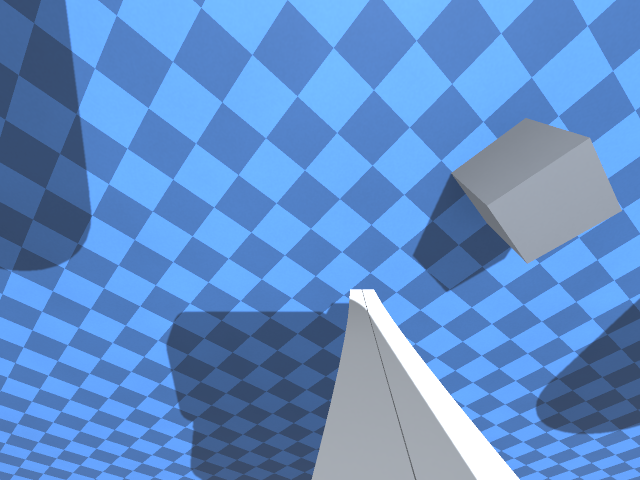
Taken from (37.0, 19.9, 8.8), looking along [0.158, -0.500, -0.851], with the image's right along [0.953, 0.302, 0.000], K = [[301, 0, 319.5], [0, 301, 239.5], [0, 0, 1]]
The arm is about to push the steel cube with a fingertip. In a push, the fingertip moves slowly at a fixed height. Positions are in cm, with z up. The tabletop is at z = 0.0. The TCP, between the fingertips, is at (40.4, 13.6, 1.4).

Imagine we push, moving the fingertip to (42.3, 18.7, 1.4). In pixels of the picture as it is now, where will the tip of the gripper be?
(500, 180)

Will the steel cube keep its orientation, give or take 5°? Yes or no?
No
